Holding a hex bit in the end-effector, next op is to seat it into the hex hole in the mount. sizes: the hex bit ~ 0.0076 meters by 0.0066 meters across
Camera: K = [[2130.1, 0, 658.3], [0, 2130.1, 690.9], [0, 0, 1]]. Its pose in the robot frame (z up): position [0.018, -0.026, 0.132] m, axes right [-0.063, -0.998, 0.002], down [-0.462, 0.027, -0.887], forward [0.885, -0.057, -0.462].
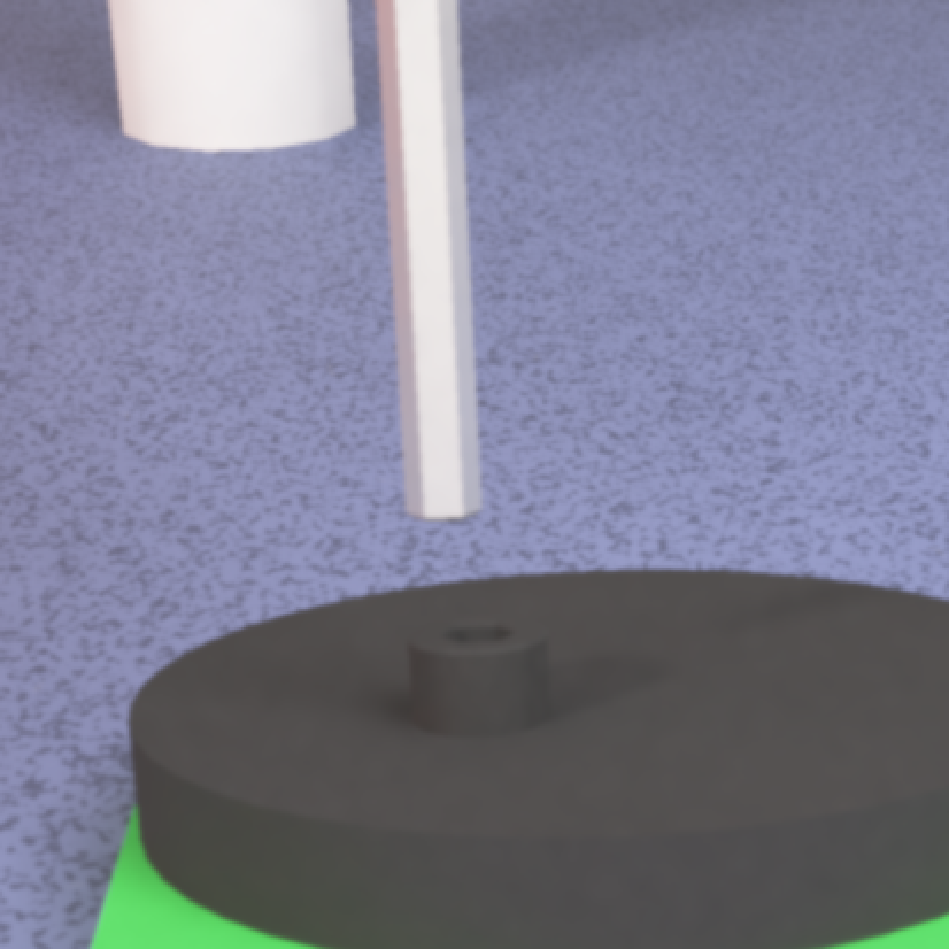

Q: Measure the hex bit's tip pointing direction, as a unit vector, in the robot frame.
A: [-0.20, -0.01, -0.98]
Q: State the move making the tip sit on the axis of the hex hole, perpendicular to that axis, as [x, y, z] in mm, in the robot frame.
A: [2.0, -2.7, -0.4]
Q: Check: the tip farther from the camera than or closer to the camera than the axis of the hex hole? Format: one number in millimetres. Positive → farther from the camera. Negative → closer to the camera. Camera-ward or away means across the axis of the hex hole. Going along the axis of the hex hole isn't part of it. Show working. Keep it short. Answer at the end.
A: Tip at (444, 515), hex hole at (478, 632)
Gap along the axis ≈ 12.9 mm
Pushed straight in, it lands at (451, 638)
Its miss has a component of 4.7 px closer to the camera
Scale that way ≈ 2.45 px/mm
Offset = 4.7 / 2.45 = 1.9 mm
Answer: -1.9
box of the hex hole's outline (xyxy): [441, 623, 514, 641]
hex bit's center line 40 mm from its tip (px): (422, 105)
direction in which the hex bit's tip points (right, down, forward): [0.02, 0.96, 0.28]
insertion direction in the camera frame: [0.02, 0.96, 0.28]
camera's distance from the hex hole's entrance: 22.2 cm
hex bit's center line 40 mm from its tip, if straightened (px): (422, 105)
